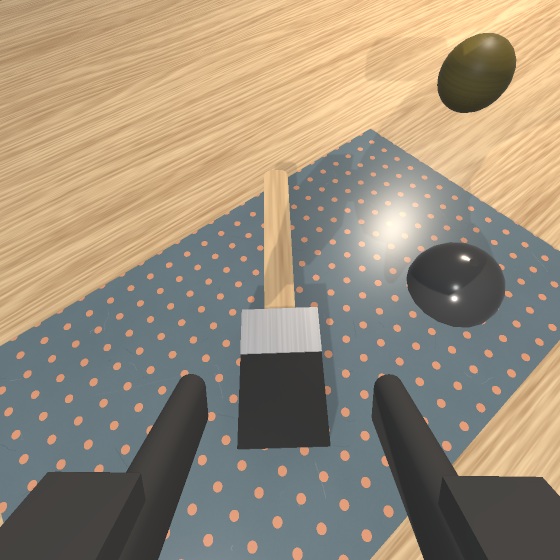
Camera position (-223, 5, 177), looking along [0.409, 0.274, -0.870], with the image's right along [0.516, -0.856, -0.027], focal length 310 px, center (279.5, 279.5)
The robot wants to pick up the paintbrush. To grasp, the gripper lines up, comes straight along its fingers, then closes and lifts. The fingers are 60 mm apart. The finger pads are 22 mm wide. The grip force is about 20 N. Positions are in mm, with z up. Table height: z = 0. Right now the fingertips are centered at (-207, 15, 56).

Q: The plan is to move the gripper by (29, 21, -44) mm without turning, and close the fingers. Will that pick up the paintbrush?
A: Yes.

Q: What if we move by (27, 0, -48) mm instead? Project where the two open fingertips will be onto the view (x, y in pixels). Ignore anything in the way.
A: (258, 367) and (370, 367)

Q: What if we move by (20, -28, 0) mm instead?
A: (299, 389) and (463, 389)

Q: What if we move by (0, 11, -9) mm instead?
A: (191, 386) and (340, 386)

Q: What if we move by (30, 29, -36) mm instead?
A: (215, 328) and (328, 328)
